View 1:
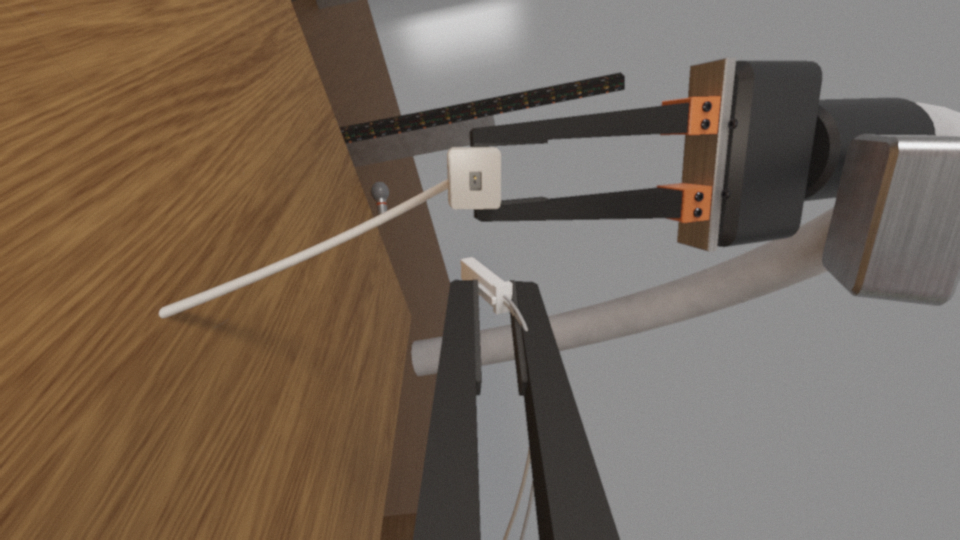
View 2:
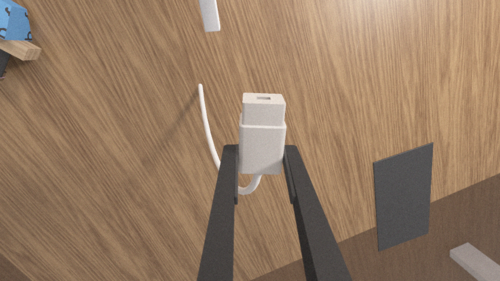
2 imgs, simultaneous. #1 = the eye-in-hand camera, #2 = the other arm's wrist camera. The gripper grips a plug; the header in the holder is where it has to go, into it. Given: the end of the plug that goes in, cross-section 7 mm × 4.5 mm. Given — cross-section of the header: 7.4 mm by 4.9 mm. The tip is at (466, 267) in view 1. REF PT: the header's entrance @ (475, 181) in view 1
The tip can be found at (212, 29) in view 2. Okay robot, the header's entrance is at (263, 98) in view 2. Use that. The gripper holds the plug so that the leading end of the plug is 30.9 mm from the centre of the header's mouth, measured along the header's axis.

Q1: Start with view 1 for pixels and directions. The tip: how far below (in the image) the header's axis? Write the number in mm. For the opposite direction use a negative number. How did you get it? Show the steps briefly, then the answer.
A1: Tip at (466, 267), header at (475, 181)
Gap along the axis ≈ 30.9 mm
Pushed straight in, it lands at (464, 246)
Its miss has a component of 65.5 px down in the image
Scale that way ≈ 2.56 px/mm
Offset = 65.5 / 2.56 = 25.6 mm
Answer: +25.6
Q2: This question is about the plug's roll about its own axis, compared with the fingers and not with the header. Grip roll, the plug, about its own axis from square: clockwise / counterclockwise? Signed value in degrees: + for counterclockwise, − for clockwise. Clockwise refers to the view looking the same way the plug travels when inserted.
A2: +4
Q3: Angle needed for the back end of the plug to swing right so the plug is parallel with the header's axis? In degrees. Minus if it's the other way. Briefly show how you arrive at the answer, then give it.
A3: Tip at (466, 267)
20 mm back along its center line: (494, 291)
If it were straight, that would be at (468, 286)
The difference has a component of 26.3 px right
At about 3.45 px/mm, that's 26.3 / 3.45 = 7.6 mm
Its back end leans asin(7.6 / 20) = 22° that way, so its tip points left
Answer: -22
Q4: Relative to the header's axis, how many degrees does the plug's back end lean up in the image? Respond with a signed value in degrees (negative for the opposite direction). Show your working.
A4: Tip at (466, 267)
20 mm back along its center line: (494, 291)
If it were straight, that would be at (468, 286)
The difference has a component of 6.7 px down in the image
At about 3.29 px/mm, that's 6.7 / 3.29 = 2.0 mm
Its back end leans asin(2.0 / 20) = 6° that way, so its tip points up in the image
Answer: -6
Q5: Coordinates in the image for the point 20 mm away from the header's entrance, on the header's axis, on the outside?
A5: (478, 186)
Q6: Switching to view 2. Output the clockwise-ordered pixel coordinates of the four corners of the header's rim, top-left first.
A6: (256, 96), (270, 97), (270, 99), (256, 99)
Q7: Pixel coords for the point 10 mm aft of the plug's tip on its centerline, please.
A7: (208, 6)
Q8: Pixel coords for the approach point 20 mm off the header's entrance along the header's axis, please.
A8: (265, 57)
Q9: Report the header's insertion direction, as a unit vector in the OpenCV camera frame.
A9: [-0.04, 0.90, 0.44]
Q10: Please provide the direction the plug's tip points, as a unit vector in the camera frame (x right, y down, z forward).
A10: [0.06, 0.66, 0.75]
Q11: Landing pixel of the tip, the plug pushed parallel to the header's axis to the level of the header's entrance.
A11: (214, 94)
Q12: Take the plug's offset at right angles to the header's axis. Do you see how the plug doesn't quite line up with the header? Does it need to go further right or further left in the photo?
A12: It needs to go further right.
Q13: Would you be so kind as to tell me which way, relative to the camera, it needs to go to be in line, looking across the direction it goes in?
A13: Toward the camera
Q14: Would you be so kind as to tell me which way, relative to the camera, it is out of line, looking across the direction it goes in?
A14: Away from the camera
